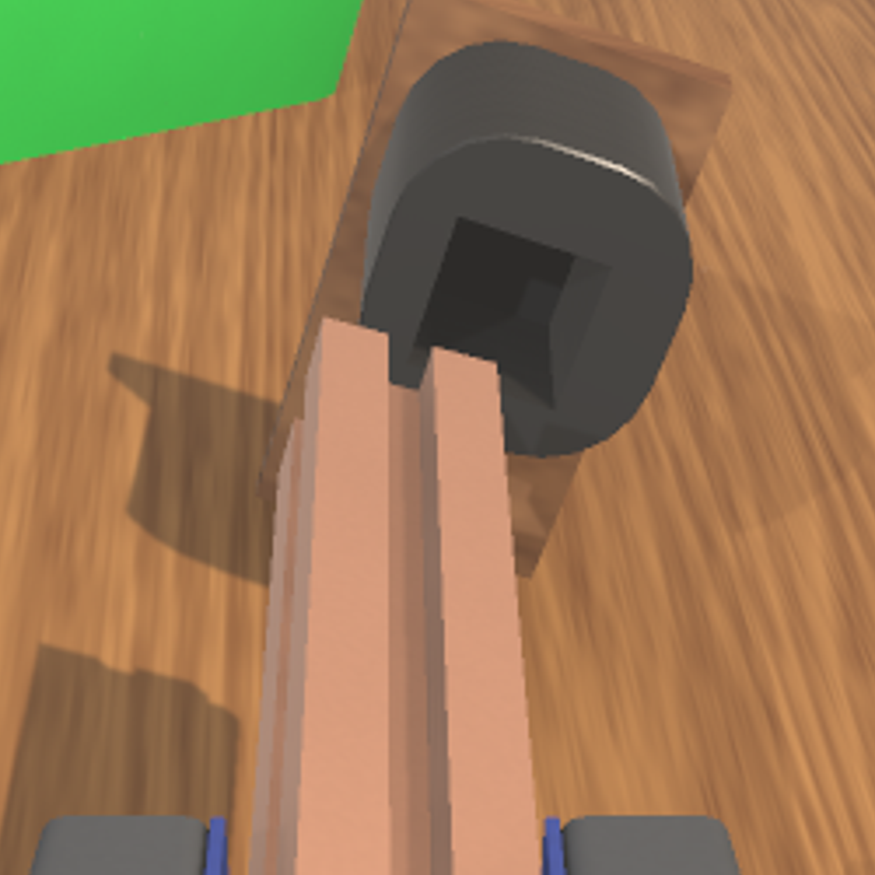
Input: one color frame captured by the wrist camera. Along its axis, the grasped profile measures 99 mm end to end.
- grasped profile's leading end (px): [385, 420]
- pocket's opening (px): [507, 316]
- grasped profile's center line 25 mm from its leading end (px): [385, 573]
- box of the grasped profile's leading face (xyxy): [278, 316, 496, 517]
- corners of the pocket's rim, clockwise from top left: [457, 216], [612, 266], [554, 410], [406, 364]
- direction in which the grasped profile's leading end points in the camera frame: [0.00, -0.65, 0.76]
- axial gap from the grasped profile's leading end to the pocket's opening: 27.6 mm
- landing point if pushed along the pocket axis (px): [393, 290]

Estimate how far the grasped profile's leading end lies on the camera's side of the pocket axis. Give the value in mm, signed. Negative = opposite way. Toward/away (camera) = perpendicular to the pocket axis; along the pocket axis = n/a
2.6

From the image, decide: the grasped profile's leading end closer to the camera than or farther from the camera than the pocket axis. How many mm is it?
2.6 mm closer

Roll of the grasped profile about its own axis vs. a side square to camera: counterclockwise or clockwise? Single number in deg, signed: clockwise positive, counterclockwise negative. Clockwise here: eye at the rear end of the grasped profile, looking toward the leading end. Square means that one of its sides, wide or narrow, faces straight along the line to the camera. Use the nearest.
16.1

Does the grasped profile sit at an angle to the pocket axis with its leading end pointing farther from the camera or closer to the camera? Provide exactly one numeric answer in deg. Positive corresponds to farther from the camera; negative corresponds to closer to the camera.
-1.4

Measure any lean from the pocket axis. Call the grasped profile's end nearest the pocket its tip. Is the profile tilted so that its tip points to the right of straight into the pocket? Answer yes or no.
no

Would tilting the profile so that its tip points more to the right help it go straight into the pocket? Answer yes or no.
yes

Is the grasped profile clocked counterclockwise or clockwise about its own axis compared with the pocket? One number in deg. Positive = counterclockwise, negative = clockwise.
1.7

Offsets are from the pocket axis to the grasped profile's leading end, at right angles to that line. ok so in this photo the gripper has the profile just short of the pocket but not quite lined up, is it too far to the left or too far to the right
too far to the left

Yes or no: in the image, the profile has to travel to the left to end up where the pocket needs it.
No
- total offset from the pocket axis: 11.2 mm
